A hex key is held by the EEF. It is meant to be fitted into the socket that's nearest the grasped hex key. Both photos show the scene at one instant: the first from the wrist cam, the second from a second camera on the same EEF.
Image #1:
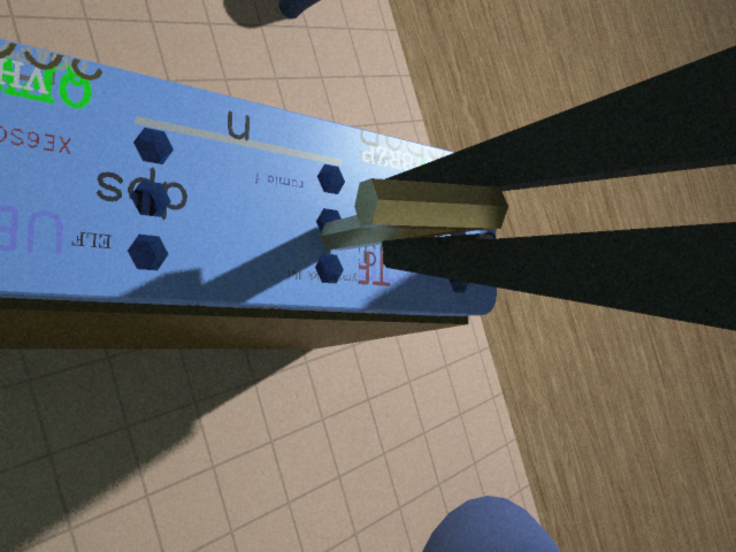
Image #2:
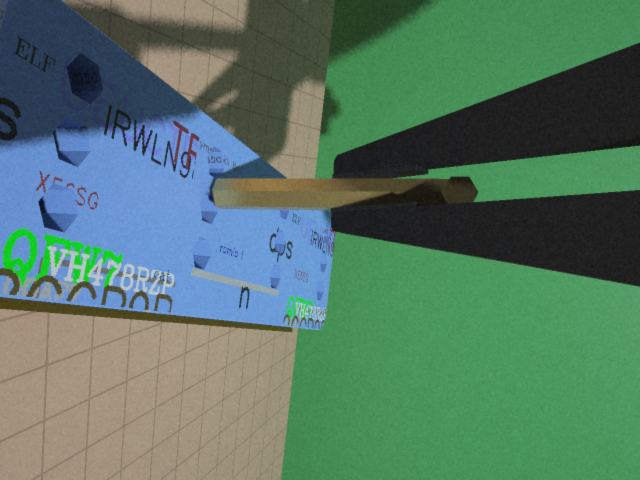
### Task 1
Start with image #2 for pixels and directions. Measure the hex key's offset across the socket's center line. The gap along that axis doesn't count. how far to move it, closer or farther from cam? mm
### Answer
closer, 1.1 mm
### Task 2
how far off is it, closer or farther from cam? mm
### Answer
farther, 1.1 mm
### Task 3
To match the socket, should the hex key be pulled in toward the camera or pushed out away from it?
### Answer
Pulled in
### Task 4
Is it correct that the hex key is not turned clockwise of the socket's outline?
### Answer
Yes
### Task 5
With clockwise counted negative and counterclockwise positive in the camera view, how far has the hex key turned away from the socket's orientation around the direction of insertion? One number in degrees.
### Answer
+4°
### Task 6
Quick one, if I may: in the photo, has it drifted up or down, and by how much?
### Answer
Up, 3.9 mm
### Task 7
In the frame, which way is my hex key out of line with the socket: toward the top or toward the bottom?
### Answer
top
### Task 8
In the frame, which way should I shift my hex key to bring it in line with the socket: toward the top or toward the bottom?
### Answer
bottom
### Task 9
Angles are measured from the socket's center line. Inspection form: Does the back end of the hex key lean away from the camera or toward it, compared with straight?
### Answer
The back end leans 8° away from the camera.
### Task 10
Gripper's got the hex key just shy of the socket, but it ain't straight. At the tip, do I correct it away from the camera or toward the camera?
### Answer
Away
